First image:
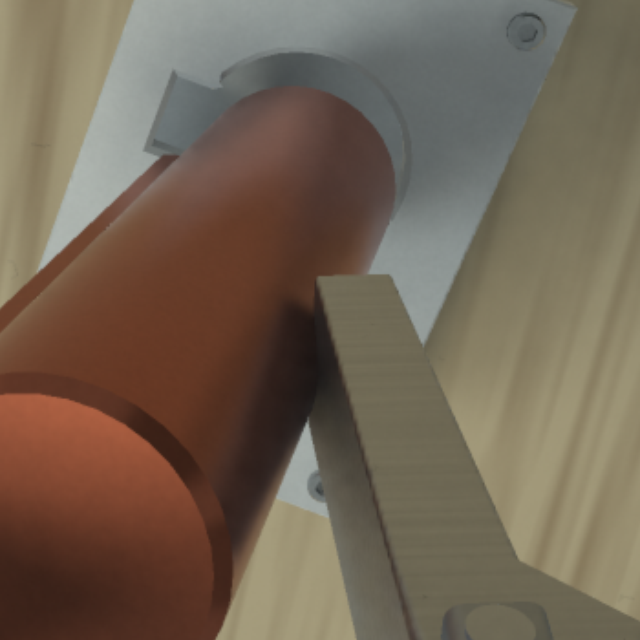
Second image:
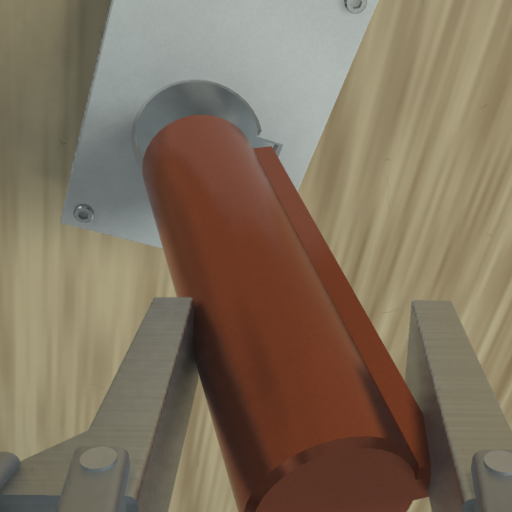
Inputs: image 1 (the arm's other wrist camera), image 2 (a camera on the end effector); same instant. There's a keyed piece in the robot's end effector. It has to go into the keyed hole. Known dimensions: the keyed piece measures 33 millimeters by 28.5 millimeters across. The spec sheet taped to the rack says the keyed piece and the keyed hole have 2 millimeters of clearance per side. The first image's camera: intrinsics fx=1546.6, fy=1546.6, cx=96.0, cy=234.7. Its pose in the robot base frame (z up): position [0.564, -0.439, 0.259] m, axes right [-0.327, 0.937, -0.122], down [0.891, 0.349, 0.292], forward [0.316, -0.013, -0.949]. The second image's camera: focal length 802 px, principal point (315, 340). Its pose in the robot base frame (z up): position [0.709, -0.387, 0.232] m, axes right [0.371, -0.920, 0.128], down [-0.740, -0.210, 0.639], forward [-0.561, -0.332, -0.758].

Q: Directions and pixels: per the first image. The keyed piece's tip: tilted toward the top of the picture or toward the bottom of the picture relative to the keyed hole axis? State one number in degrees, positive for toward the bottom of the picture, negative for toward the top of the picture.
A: 0
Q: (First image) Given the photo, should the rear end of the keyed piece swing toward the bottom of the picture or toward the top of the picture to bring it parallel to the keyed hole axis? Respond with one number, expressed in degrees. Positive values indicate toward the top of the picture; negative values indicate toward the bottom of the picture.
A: 0
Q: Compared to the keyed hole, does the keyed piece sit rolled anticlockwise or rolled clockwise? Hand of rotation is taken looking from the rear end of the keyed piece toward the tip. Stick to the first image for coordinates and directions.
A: Anticlockwise
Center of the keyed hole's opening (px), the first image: (294, 161)
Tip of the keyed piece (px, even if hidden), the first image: (294, 183)
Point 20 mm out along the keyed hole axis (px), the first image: (294, 196)
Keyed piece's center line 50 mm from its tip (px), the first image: (219, 295)
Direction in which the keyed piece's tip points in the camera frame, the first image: [0.29, -0.28, 0.92]
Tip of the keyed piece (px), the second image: (198, 166)
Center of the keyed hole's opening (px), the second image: (197, 142)
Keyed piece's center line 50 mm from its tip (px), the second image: (243, 278)
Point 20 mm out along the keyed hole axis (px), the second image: (199, 179)
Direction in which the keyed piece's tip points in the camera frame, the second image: [-0.29, -0.62, 0.73]
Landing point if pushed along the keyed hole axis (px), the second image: (197, 143)
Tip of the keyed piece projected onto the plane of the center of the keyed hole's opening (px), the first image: (294, 160)
